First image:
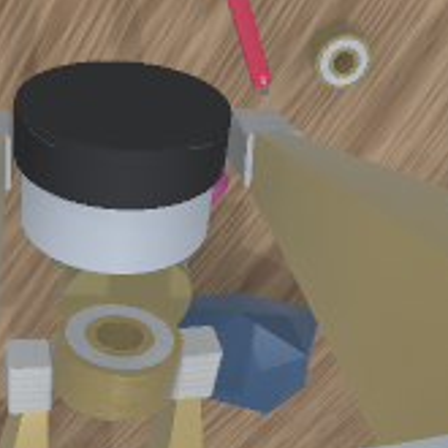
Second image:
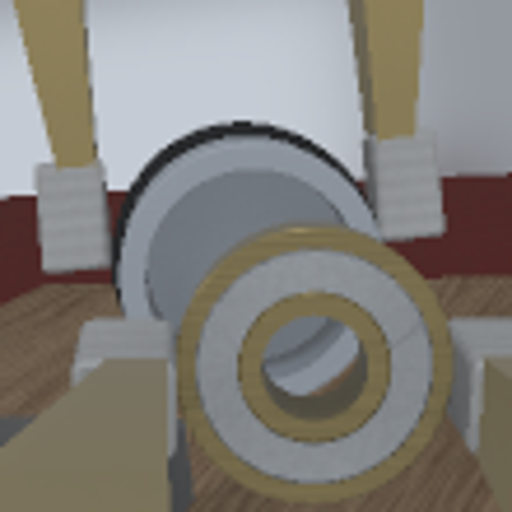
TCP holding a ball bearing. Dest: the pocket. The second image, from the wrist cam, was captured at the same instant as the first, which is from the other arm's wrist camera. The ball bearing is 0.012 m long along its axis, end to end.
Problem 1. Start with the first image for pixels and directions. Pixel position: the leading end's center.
x=119, y=335
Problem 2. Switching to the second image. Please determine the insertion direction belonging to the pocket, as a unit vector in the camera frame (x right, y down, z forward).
[-0.02, -0.11, 0.99]
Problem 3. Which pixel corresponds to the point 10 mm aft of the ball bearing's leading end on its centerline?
x=313, y=364
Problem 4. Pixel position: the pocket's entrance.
x=253, y=277
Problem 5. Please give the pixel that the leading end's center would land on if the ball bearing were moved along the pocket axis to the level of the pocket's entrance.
x=282, y=296
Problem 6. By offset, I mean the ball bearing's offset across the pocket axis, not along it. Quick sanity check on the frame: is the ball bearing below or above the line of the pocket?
Below
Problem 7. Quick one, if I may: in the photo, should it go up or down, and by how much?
Up, 2.5 mm
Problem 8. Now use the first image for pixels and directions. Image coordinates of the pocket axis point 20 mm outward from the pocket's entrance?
x=107, y=305
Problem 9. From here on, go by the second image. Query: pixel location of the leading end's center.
x=309, y=348
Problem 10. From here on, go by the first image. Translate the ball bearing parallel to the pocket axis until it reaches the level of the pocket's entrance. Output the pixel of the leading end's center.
x=131, y=212
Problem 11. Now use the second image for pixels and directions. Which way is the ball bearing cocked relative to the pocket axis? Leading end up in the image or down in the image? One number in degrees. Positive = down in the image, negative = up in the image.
4
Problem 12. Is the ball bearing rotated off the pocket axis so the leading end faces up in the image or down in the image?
down
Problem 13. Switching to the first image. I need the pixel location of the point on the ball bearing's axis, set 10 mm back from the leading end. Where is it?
x=113, y=371
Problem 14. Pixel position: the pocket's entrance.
x=114, y=220
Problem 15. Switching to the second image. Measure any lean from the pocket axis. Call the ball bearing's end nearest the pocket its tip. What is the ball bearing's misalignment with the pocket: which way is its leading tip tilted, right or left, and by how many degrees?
Right, 4 degrees
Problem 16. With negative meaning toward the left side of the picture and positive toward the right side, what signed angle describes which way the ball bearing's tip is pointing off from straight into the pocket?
+4°
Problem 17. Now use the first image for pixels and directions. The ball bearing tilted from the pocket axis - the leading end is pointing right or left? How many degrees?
right, 3°
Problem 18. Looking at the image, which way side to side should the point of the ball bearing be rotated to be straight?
Left
